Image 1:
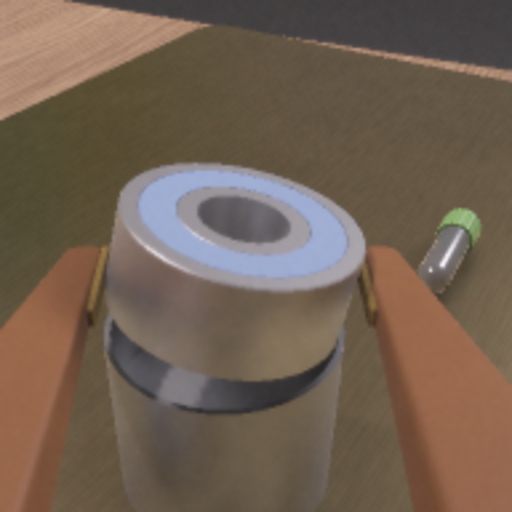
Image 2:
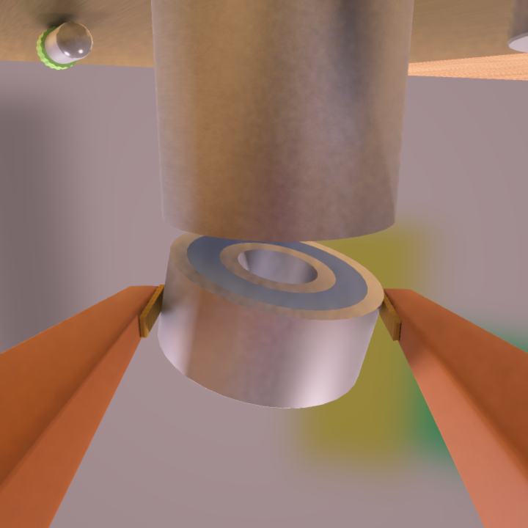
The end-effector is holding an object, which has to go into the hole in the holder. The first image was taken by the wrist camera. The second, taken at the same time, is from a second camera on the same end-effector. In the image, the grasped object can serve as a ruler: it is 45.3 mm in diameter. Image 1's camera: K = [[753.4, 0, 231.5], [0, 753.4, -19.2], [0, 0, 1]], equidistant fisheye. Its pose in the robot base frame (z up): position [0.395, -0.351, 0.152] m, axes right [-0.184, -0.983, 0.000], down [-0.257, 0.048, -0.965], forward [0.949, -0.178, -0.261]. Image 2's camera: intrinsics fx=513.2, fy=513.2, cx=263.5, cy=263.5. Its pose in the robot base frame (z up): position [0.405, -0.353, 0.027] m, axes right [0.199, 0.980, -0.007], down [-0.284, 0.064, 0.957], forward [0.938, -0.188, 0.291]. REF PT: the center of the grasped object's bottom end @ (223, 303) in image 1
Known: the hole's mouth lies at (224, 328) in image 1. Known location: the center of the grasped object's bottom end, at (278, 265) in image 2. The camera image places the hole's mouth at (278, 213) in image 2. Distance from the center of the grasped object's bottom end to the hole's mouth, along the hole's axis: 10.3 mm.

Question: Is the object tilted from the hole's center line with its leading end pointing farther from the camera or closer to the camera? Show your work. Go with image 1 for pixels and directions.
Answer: Leading end at (223, 303)
10 mm back along its center line: (233, 260)
If it were straight, that would be at (223, 261)
The difference has a component of 2.5 px farther from the camera
At about 3.18 px/mm, that's 2.5 / 3.18 = 0.8 mm
Its rear end leans asin(0.8 / 10) = 5° that way, so its leading end points closer to the camera
Answer: Closer
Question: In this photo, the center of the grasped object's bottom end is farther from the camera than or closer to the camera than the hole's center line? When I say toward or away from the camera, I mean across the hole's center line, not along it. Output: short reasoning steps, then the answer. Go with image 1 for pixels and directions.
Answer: Image 1: leading end at (223, 303), hole at (224, 328)
Image 2: leading end at (278, 265), hole at (278, 213)
Let g be the gap along the axis, d the offset away from image 1's camera, and s the offset to the right in image 1
s ≈ -0.1 mm
In image 1 it looks 4.9 mm out along the axis: 0.75 g + 0.66 d = 4.9
In image 2 it looks 10.9 mm out along the axis: 0.98 g - 0.2 d = 10.9
Solving: g = 10.3 mm, d = -4.2 mm
Answer: Closer
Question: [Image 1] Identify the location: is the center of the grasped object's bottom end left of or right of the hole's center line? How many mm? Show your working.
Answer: Leading end at (223, 303), hole at (224, 328)
Gap along the axis ≈ 10.3 mm
Pushed straight in, it lands at (223, 342)
Its miss has a component of 0.5 px left
Scale that way ≈ 5.04 px/mm
Offset = 0.5 / 5.04 = 0.1 mm
Answer: 0.1 mm left
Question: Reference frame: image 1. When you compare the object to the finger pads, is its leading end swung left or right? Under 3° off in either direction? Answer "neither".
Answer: Left
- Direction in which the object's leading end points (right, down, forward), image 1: [-0.20, 0.96, 0.18]
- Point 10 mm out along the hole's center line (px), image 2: (277, 258)
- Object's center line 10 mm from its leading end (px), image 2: (268, 307)
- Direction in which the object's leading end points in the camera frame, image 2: [0.20, -0.91, -0.37]
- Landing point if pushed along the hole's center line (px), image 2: (278, 217)
